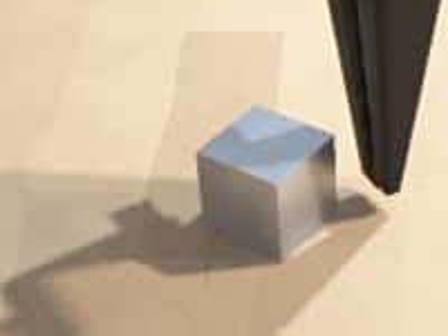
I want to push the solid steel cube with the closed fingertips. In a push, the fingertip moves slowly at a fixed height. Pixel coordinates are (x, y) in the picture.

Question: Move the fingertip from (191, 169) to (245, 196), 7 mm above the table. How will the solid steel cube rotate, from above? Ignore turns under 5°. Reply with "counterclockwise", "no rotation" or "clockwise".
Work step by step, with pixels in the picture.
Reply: In the picture, it goes mostly right.
The center of mass is at (268, 182). Projected to the push's height, it's at (270, 206).
The push's line passes through the center of mass.
Pushing right, through the center of mass, slides it with almost no turn.
Answer: no rotation
